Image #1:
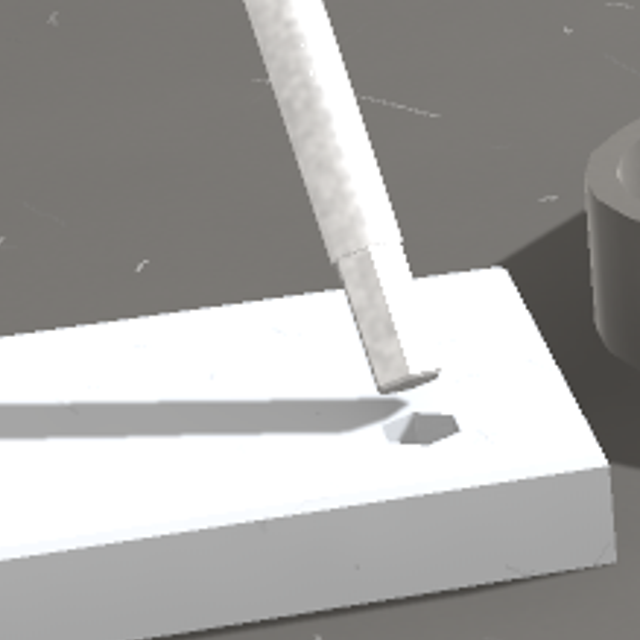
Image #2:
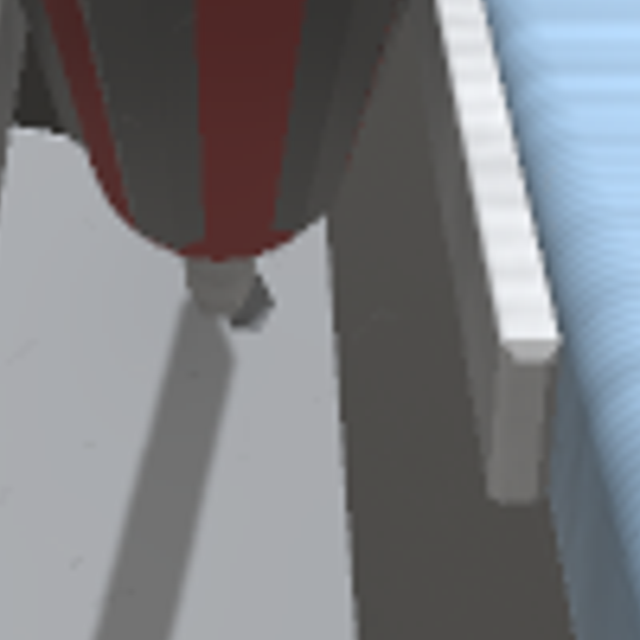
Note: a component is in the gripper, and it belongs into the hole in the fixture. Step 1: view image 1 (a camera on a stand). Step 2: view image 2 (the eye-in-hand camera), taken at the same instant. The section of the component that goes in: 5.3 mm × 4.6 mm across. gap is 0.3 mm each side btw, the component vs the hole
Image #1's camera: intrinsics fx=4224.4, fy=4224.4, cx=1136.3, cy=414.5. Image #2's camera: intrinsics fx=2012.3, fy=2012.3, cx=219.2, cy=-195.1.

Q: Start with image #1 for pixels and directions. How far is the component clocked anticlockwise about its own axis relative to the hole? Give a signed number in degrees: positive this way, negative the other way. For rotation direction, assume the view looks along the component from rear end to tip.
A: 0
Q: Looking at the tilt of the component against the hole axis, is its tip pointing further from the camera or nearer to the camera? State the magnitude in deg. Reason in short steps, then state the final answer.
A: If it were straight, the component would be seen about 66° from end-on
It's seen about 99° from end-on
Its rear end leans 99 - 66 = 33° further from the camera, so its tip points nearer to the camera
Answer: 33 degrees nearer
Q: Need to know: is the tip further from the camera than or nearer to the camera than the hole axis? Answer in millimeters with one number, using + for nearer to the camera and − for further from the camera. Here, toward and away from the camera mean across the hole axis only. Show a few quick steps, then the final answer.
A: Image #1: tip at (411, 384), hole at (420, 428)
Image #2: tip at (219, 286), hole at (244, 299)
Let g be the gap along the axis, d the offset away from image #1's camera, and s the offset to the right in image #1
s ≈ -0.4 mm
In image #1 it looks 3.3 mm out along the axis: 0.91 g + 0.41 d = 3.3
In image #2 it looks -1.4 mm out along the axis: 0.62 g - 0.65 d + 0.44 s = -1.4
Solving: g = 1.9 mm, d = 3.7 mm
Answer: -3.7
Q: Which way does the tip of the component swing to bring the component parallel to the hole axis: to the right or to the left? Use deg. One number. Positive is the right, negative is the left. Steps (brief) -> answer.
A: Tip at (411, 384)
20 mm back along its center line: (324, 125)
If it were straight, that would be at (385, 124)
The difference has a component of 61.6 px to the left
At about 14.24 px/mm, that's 61.6 / 14.24 = 4.3 mm
Its rear end leans asin(4.3 / 20) = 12° that way, so its tip points to the right
Answer: -12
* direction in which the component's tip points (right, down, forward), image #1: [0.33, 0.94, -0.09]
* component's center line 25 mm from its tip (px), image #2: (219, 235)
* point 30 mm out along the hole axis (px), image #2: (481, 190)
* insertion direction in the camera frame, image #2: [-0.55, 0.43, 0.71]
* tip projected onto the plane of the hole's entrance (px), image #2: (206, 292)
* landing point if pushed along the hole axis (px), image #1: (413, 408)
